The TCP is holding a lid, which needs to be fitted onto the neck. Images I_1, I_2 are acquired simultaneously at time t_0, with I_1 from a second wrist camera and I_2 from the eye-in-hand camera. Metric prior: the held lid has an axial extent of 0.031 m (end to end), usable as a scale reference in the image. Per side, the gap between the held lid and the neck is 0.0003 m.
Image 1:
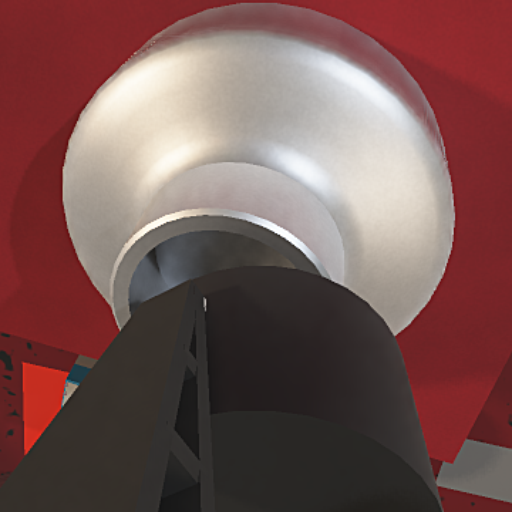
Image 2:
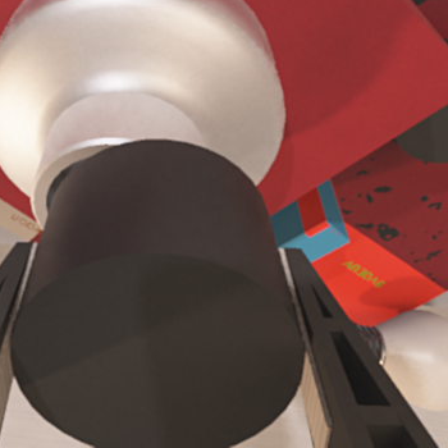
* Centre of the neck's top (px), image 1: [221, 313]

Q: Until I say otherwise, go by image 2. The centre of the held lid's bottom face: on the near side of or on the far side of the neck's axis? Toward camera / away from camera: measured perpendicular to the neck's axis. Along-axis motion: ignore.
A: Near side

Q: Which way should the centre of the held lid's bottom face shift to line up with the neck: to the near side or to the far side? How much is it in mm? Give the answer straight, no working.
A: Far side, 5.6 mm

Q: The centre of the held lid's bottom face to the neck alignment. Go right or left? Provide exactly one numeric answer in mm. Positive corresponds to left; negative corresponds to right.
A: +9.0

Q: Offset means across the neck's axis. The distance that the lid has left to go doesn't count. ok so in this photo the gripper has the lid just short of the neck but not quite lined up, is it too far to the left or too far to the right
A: too far to the right
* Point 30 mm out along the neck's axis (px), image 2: [103, 330]
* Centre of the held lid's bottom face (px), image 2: [157, 233]
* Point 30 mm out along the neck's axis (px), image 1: [179, 445]
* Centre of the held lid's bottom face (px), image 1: [262, 386]
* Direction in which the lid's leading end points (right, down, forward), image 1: [0.04, -0.40, 0.91]
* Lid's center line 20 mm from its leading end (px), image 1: [261, 483]
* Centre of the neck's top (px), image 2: [118, 210]
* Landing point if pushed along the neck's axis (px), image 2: [159, 196]

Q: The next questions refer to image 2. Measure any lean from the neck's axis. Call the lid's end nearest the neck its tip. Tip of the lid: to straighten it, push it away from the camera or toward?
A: Toward

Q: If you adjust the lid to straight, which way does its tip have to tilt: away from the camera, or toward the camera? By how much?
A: Toward the camera, 8 degrees
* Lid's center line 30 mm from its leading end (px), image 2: [155, 359]
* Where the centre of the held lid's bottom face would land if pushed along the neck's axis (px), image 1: [271, 343]

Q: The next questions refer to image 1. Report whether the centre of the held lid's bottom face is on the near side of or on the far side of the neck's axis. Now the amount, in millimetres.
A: Far side, 3.7 mm

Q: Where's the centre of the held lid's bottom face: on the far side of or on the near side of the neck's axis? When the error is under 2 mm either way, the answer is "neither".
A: Far side
